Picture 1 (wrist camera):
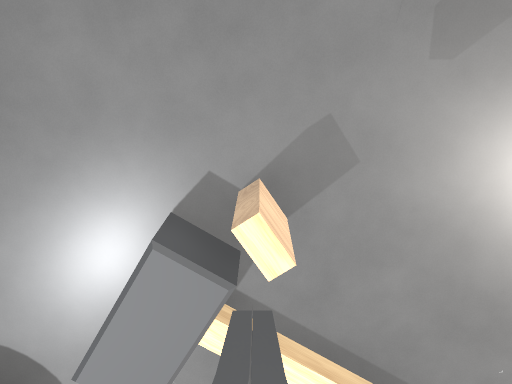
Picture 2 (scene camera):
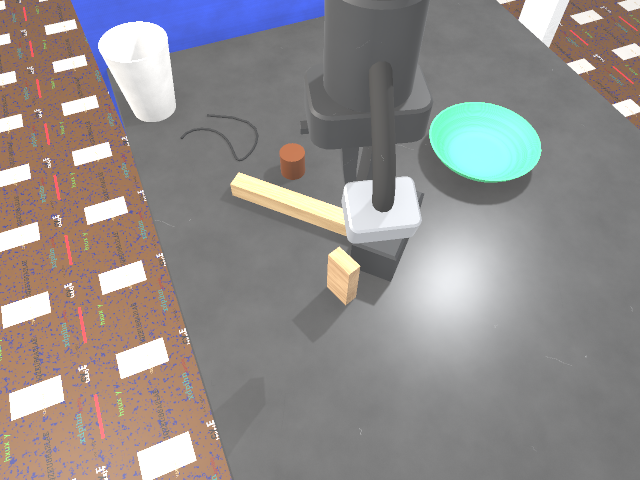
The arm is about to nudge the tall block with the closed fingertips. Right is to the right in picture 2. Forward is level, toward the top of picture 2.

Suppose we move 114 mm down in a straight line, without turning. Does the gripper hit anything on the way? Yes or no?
Yes
